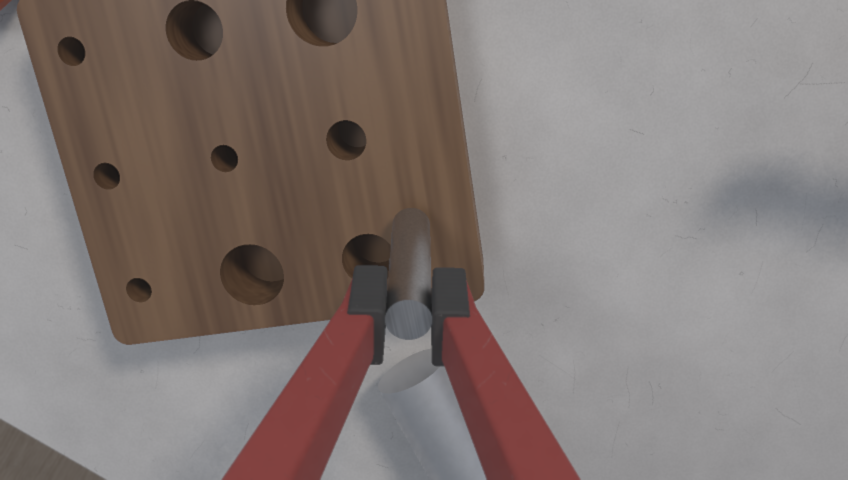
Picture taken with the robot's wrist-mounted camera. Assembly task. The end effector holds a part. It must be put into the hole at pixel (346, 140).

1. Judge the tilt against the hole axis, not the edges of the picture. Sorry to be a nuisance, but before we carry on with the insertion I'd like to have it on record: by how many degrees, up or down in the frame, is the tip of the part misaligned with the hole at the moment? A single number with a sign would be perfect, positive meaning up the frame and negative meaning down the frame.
+9°
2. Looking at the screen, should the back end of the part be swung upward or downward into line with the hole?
upward
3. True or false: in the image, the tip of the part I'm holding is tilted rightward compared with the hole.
False
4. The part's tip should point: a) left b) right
b
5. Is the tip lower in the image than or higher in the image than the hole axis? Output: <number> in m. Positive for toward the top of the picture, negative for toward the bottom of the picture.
-0.0245
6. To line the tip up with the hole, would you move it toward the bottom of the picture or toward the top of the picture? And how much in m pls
0.0245 m up
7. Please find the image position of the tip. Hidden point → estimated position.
(411, 224)
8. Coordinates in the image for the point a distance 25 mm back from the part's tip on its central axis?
(410, 264)
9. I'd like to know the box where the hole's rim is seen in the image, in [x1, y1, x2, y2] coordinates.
[326, 120, 366, 160]
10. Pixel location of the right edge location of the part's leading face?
(429, 224)
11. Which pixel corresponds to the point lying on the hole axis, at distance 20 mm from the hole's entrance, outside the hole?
(334, 152)
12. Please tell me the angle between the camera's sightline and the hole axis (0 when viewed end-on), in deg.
13
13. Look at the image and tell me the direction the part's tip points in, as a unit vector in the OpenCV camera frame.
[0.00, -0.45, 0.89]
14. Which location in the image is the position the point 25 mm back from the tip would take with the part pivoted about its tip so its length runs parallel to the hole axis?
(404, 250)
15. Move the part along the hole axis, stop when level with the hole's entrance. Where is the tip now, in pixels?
(412, 220)
